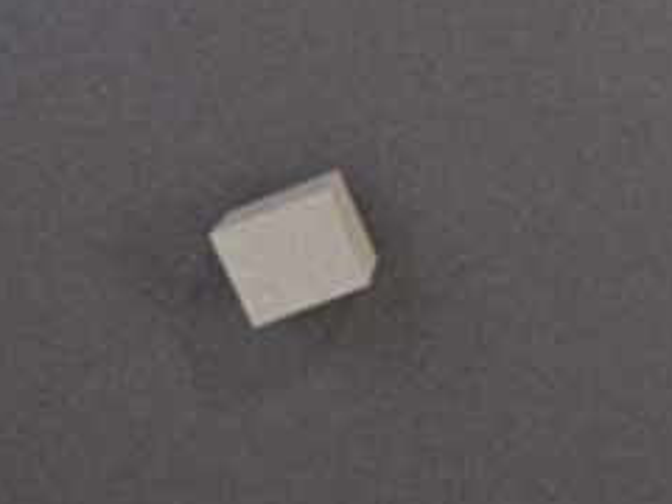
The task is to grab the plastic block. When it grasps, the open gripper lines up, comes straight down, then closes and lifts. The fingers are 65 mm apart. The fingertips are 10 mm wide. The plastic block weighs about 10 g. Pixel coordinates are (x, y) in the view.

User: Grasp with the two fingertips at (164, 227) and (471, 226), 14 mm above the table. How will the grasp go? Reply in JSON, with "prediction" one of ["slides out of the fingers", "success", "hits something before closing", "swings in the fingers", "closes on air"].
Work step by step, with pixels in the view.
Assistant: Way in: clear.
The fingers overlap it by 7 mm from their tips.
Width at the pads: 29 mm
Once gripped, the pads press on it about 10° from head-on.
Weight: about 10 g
Center of mass: (296, 247), 6 mm horizontally from the middle of where it's gripped
The pads can hold that.
Answer: {"prediction": "success"}
